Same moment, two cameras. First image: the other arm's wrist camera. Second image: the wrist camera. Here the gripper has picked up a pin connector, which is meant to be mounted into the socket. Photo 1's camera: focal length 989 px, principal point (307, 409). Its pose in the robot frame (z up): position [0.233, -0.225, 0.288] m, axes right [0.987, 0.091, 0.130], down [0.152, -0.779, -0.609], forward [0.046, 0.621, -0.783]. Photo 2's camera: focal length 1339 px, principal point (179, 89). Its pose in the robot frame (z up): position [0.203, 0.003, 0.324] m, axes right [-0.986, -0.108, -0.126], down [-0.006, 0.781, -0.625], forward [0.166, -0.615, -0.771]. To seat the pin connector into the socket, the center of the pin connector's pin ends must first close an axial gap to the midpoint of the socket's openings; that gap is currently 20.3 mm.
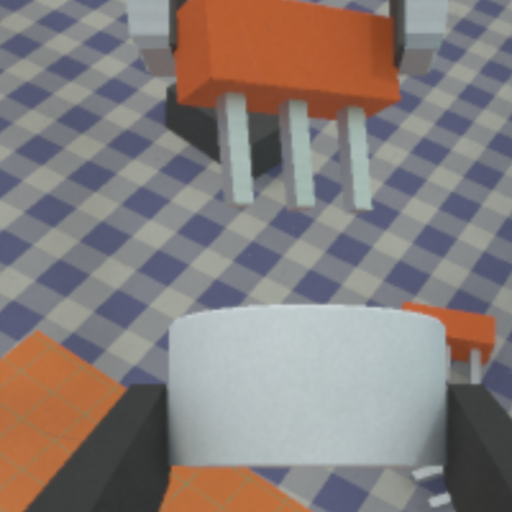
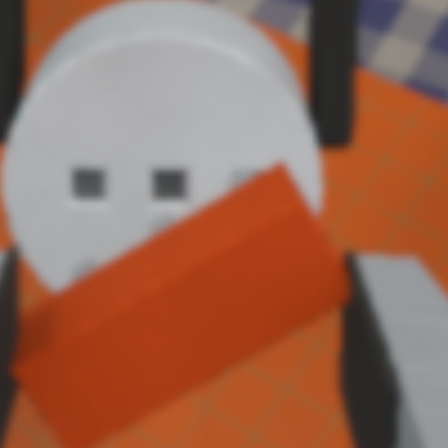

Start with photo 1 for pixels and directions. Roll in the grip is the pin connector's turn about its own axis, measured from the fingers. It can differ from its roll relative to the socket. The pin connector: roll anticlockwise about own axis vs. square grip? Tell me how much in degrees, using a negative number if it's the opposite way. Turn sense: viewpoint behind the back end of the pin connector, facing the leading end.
31
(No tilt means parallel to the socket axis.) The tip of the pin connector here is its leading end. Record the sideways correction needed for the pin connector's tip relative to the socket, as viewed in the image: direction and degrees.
Left, 5°
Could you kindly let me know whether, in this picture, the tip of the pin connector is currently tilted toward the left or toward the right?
The tip is tilted toward the right.
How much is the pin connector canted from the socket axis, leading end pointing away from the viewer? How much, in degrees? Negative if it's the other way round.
3
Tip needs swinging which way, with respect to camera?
Toward the camera.
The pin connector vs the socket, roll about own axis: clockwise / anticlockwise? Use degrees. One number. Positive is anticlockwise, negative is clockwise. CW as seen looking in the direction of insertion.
31
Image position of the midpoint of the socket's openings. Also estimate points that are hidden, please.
(301, 327)
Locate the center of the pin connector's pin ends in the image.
(300, 208)
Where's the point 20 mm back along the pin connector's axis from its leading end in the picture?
(291, 93)
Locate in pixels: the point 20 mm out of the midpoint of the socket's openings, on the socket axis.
(301, 213)
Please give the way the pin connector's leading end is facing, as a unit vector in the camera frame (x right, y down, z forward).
[0.08, 1.00, -0.01]
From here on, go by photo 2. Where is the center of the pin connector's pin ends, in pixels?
(166, 229)
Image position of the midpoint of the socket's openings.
(168, 188)
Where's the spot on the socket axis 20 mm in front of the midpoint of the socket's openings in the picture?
(165, 242)
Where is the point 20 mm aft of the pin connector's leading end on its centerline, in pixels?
(176, 286)
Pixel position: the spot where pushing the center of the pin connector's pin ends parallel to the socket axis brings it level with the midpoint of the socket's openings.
(169, 175)
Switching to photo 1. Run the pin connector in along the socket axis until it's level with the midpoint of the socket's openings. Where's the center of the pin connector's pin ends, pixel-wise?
(300, 325)
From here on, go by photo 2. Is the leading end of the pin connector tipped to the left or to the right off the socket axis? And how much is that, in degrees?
5° left
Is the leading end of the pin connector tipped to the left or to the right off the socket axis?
Left
